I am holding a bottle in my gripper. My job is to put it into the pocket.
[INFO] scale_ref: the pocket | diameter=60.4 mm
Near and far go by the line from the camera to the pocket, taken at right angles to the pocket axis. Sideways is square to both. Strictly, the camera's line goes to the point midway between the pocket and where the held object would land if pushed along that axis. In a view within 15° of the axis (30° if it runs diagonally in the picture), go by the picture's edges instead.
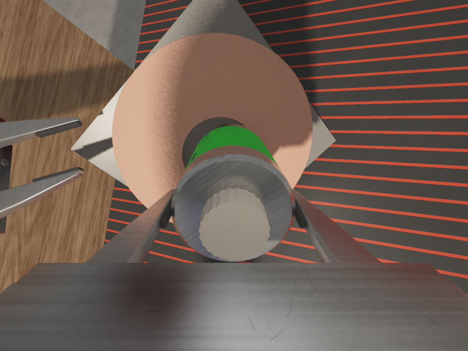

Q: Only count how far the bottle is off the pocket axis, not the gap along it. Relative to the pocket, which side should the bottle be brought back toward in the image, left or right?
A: Left
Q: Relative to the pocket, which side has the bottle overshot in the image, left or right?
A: Right
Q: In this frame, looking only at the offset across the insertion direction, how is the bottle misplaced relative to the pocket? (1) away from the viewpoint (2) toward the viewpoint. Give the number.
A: 1
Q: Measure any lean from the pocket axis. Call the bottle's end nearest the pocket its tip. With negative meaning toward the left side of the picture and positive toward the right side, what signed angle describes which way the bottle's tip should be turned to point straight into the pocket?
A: -8°
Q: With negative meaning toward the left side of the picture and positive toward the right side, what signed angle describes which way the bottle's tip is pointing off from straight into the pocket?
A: +8°
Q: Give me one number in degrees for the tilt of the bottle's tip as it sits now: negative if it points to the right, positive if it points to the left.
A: -8°
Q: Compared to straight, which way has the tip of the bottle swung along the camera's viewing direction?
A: Away from the camera
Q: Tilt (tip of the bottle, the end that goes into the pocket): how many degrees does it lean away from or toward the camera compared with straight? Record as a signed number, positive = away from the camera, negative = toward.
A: 6°
